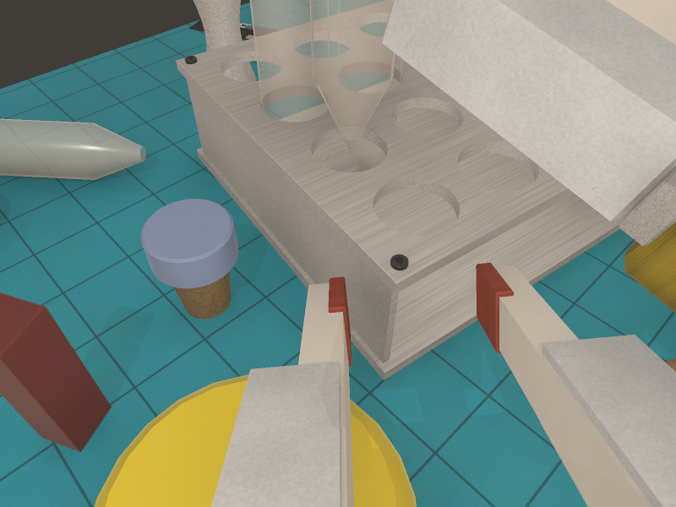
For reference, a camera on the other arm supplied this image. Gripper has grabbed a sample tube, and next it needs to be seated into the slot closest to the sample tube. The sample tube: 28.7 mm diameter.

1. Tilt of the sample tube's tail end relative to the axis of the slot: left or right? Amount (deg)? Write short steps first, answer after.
Tip at (351, 135)
30 mm back along its center line: (352, 62)
If it were straight, that would be at (352, 62)
The difference has a component of 0.0 px left
At about 2.86 px/mm, that's 0.0 / 2.86 = 0.0 mm
Its tail end leans asin(0.0 / 30) = 0° that way
Answer: 0°
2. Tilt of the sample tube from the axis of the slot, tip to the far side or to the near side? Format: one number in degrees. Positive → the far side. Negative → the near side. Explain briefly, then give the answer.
If it were straight, the sample tube would be seen about 56° from end-on
It's seen about 56° from end-on
Its tail end leans 56 - 56 = 0°
Answer: 0
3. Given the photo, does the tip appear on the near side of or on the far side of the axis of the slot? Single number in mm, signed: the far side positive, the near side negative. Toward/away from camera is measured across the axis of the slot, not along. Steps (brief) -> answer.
Tip at (351, 135), slot at (349, 148)
Gap along the axis ≈ 0.4 mm
Pushed straight in, it lands at (351, 136)
Its miss has a component of 12.4 px to the far side
Scale that way ≈ 1.52 px/mm
Offset = 12.4 / 1.52 = 8.2 mm
Answer: 8.2
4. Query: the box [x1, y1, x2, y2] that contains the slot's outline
[311, 126, 387, 172]
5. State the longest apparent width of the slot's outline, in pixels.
77 px
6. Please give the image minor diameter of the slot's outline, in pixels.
46 px
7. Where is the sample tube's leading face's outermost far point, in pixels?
(351, 129)
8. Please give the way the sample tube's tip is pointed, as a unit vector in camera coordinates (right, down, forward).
[0.00, 0.69, 0.73]
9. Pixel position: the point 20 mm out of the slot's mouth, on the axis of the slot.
(350, 101)
